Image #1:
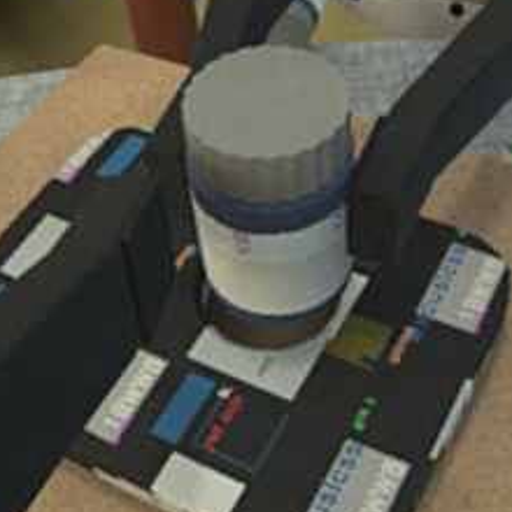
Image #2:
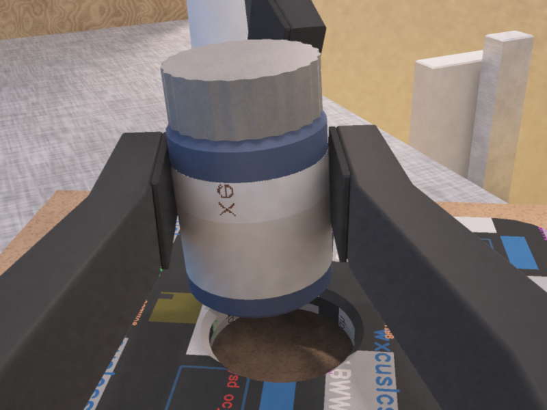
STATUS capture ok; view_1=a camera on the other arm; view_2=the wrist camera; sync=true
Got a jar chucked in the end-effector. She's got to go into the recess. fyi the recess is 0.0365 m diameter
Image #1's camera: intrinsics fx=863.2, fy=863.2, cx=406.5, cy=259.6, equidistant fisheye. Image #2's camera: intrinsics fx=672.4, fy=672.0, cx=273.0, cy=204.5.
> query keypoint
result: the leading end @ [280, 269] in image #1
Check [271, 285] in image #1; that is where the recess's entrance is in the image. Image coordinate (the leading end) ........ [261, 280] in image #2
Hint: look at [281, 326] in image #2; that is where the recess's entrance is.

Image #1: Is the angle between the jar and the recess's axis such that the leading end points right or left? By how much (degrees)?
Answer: Left, 2 degrees

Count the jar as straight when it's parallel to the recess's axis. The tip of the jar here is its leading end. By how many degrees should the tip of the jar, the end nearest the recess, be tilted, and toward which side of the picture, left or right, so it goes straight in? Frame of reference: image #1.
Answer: 2° to the right

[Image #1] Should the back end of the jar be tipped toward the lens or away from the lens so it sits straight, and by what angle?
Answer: Away from the lens, 2°

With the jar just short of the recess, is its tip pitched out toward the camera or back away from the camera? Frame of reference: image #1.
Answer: Back away from the camera

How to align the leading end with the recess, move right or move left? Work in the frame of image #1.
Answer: Left

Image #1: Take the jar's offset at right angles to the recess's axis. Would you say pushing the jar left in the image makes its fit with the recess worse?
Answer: No

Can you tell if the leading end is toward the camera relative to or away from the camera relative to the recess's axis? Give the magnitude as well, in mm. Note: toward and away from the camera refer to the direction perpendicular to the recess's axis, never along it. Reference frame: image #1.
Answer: Toward, 5 mm

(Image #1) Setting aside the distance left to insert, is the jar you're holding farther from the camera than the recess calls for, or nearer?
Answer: Nearer
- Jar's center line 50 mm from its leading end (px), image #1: [267, 116]
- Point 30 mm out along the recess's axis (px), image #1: [258, 205]
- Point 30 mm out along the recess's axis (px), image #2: [279, 220]
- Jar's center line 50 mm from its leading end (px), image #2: [242, 80]
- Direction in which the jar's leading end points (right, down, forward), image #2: [0.07, 0.89, 0.44]
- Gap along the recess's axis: 12 mm
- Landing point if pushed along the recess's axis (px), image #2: [262, 319]
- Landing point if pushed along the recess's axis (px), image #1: [284, 299]
